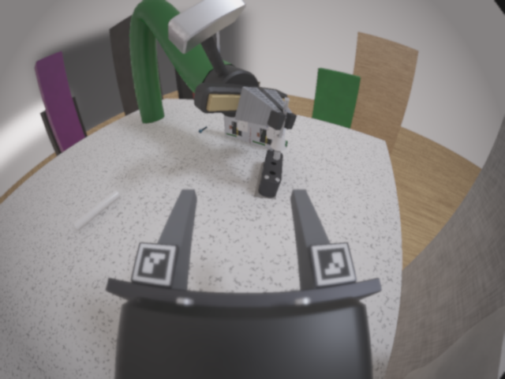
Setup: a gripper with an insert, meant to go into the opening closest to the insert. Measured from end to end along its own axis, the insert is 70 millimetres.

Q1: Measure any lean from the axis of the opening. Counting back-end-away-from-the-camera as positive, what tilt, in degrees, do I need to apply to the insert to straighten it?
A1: 4 degrees
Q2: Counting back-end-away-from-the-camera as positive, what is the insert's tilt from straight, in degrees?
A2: -4 degrees
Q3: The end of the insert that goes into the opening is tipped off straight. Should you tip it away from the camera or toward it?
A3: toward
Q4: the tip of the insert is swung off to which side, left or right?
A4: right
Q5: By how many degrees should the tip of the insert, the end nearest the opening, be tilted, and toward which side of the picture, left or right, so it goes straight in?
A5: 5° to the left
